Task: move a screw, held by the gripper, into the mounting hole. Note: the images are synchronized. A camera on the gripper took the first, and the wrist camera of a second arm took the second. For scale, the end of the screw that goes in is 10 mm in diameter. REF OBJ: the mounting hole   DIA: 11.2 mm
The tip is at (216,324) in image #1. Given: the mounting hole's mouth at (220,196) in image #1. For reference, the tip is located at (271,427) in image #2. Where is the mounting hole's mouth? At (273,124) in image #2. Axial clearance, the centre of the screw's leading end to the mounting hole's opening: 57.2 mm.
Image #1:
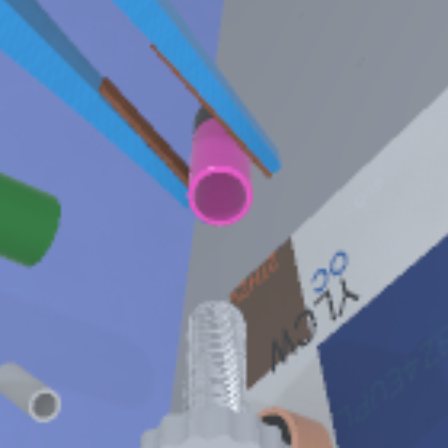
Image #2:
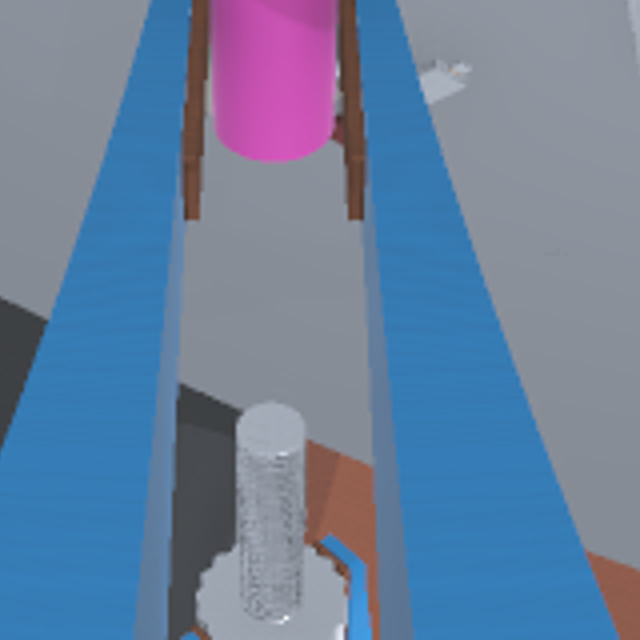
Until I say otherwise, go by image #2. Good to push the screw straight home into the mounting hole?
Yes. It's lined up and straight, so push it straight in.
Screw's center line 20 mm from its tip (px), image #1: (215,383)
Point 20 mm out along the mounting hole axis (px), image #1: (219,234)
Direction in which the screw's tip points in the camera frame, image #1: [0.01, -0.43, 0.90]
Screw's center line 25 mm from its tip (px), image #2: (271,526)
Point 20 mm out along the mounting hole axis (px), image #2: (273,245)
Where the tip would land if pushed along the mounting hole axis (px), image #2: (270,122)
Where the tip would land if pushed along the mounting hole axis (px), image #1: (219,198)
